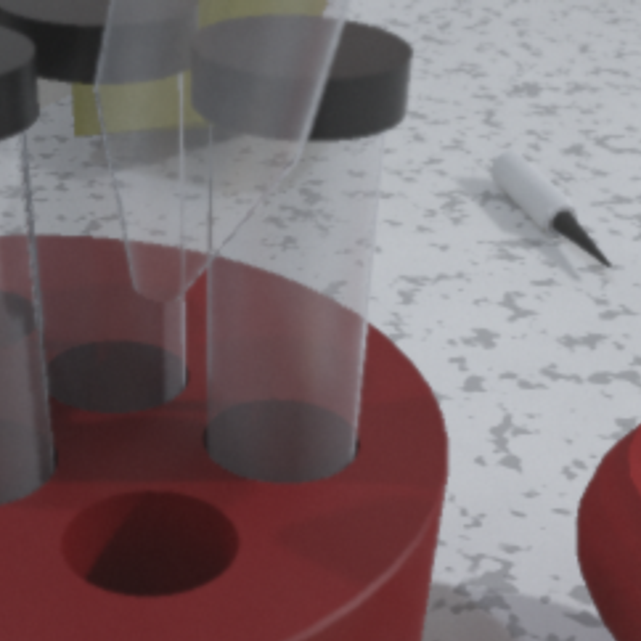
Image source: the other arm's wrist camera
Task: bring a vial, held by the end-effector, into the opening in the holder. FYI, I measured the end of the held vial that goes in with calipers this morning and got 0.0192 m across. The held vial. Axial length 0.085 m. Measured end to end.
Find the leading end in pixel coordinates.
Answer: (157,289)
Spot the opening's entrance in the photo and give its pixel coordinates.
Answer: (150,540)
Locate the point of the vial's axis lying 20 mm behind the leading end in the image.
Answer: (208,88)
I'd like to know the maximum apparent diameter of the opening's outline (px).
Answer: 178 px
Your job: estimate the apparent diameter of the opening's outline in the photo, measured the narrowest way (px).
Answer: 106 px
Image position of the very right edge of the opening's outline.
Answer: (239,539)
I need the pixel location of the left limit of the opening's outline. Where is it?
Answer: (60,542)
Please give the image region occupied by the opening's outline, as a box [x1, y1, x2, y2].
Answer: [60, 490, 239, 597]
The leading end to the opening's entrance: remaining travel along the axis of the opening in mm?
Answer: 30.0 mm
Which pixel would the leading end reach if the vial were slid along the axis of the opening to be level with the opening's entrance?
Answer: (163,533)
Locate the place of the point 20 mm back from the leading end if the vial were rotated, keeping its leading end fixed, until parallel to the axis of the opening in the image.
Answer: (151,75)
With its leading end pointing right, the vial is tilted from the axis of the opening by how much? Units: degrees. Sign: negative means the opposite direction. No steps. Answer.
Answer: -14
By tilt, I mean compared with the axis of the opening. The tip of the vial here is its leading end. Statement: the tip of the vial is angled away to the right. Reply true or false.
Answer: false
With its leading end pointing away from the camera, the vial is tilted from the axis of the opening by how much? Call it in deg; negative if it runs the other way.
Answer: 4
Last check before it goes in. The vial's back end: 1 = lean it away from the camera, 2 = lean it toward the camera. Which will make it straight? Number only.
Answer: 1
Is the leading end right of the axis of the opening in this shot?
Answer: Yes
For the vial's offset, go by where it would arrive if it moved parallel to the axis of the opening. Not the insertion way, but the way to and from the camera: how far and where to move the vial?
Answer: 1.4 mm closer to the camera
